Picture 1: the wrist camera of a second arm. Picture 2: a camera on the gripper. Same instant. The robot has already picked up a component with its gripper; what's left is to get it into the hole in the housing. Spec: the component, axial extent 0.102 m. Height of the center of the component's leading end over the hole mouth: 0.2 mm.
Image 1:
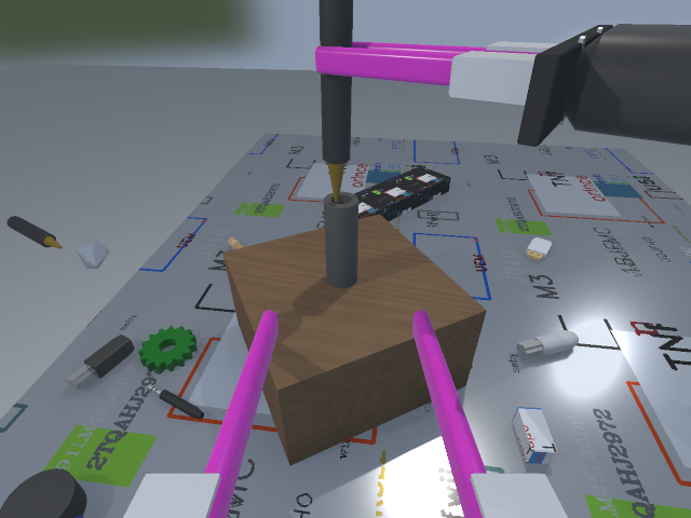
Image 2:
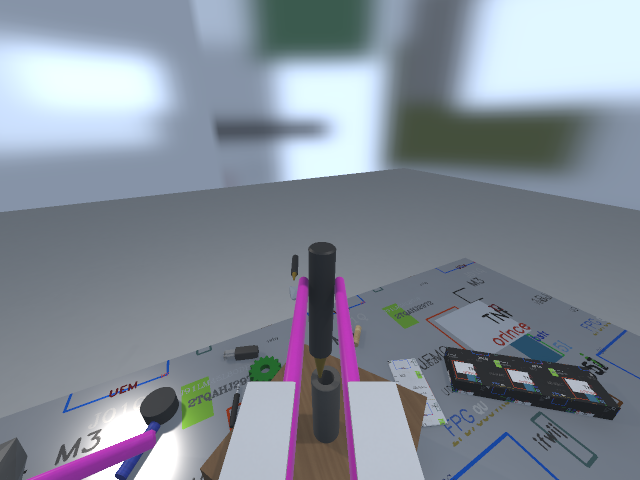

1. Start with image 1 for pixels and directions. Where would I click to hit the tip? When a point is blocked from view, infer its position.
(336, 201)
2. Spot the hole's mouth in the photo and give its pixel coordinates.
(341, 199)
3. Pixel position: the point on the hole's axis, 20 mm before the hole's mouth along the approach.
(340, 167)
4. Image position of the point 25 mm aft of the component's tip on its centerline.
(336, 160)
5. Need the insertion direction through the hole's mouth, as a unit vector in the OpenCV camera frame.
[0.00, 0.81, 0.58]
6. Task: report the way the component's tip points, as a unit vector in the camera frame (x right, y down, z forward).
[-0.01, 0.83, 0.56]
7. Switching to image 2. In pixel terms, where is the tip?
(319, 376)
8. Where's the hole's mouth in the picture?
(325, 377)
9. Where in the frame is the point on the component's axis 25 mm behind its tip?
(320, 350)
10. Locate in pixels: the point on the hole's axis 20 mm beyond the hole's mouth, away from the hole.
(325, 357)
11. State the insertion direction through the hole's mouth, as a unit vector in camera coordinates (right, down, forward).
[0.01, 0.91, 0.42]
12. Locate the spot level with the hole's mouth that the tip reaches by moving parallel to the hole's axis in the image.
(319, 376)
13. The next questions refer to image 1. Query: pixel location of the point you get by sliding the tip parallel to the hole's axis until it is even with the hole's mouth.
(336, 201)
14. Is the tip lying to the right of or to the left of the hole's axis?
Left
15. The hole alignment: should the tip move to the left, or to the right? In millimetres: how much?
2.8 mm right
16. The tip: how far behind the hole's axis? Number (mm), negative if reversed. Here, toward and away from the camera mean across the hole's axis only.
-3.1
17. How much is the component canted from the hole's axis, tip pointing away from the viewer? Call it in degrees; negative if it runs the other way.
-1
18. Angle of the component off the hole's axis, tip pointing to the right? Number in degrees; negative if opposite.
-1
